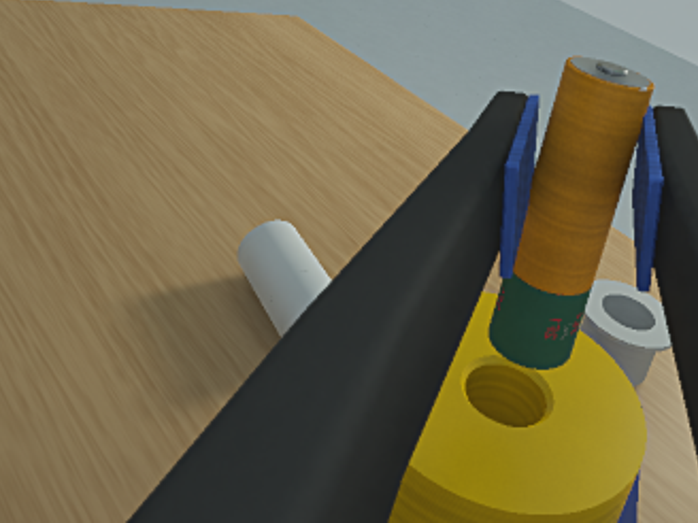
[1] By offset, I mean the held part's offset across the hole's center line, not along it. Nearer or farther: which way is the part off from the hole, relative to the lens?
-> Nearer
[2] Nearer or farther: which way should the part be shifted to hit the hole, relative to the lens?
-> Farther
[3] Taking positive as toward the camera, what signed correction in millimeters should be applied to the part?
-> -6 mm
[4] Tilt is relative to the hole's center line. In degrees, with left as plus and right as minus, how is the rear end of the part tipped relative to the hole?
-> +3°
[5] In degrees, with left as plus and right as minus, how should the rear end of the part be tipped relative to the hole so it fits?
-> -3°
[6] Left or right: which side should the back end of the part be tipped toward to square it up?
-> Right
